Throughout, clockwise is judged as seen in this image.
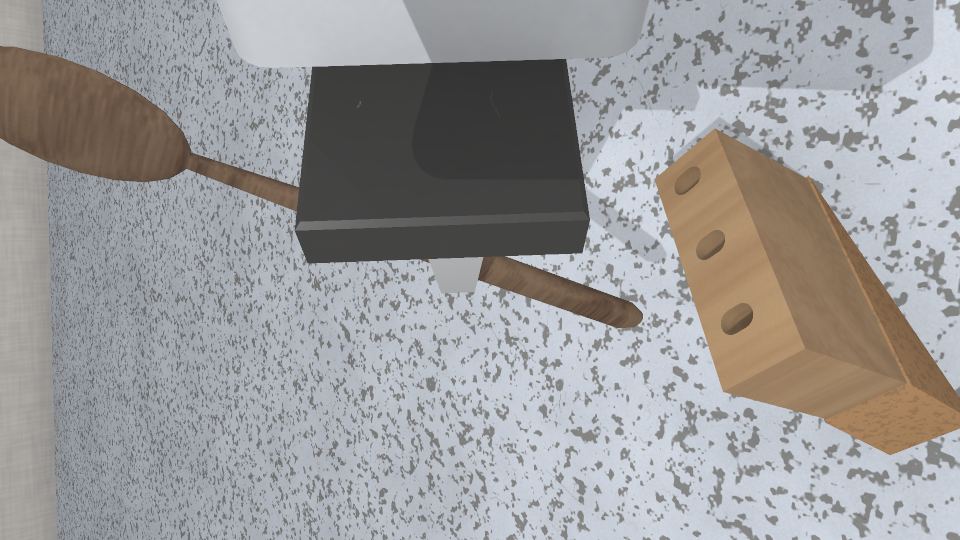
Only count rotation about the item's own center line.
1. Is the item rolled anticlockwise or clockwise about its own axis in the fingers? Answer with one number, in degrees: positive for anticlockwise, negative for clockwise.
+4

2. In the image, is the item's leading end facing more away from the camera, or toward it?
away

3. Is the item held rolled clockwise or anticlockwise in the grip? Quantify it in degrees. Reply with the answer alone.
anticlockwise, 4 degrees
